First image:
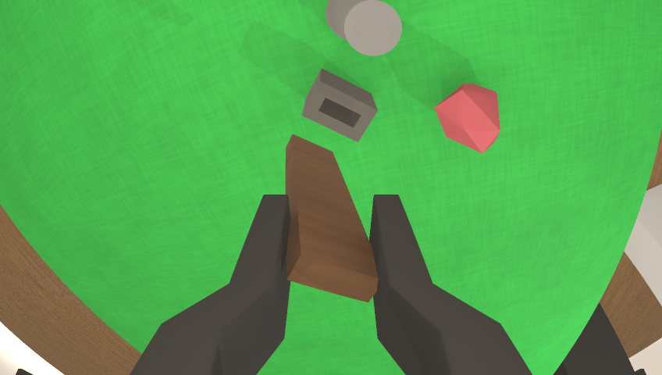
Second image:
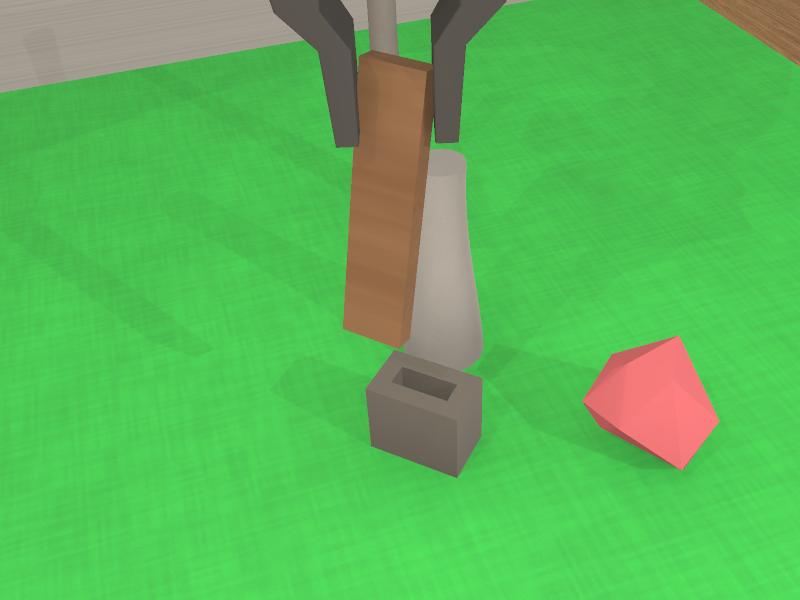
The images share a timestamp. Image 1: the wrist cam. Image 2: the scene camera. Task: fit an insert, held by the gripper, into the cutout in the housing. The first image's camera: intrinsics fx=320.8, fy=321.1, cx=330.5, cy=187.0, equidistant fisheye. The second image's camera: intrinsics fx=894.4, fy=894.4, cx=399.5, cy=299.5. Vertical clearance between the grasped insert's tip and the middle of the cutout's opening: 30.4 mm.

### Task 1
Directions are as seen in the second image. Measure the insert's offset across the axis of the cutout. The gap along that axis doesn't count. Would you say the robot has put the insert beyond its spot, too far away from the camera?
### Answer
No
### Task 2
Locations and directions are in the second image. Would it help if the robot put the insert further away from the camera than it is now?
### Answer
Yes
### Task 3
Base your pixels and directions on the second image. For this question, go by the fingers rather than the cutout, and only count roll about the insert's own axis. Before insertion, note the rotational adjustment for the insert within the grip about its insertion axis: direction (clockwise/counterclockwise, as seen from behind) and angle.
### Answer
Counterclockwise, 27°
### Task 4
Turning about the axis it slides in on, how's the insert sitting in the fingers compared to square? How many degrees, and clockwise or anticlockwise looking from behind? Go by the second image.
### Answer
27 degrees clockwise
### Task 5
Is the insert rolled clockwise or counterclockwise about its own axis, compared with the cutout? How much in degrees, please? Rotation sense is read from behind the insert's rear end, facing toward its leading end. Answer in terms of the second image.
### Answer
0 degrees
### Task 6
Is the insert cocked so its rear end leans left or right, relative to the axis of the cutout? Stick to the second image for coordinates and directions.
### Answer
Right
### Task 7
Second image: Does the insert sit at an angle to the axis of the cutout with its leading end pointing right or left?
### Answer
Left
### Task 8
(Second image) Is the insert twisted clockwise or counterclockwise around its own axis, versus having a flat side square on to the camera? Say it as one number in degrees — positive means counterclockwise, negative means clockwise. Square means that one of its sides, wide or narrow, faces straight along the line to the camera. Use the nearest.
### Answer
-26
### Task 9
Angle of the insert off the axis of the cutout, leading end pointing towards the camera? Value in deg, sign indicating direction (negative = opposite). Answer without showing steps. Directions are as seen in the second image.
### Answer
9
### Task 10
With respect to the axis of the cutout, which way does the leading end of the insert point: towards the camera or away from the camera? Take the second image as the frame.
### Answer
Towards
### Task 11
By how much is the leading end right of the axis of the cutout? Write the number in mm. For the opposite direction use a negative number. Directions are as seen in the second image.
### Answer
-15
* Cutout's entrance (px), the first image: (339, 112)
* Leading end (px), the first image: (309, 149)
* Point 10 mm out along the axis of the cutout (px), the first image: (340, 119)
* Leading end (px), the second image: (376, 333)
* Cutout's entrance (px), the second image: (424, 383)
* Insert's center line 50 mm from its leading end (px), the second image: (387, 191)
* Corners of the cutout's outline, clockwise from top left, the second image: (402, 366), (457, 384), (447, 401), (391, 382)
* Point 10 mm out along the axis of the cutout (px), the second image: (423, 362)
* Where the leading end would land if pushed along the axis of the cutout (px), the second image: (381, 398)
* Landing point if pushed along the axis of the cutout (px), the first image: (312, 124)
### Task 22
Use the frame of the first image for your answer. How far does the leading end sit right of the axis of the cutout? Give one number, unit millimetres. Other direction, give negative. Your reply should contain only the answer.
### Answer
-14
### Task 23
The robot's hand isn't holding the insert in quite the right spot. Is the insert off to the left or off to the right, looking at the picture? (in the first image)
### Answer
It's off to the left.
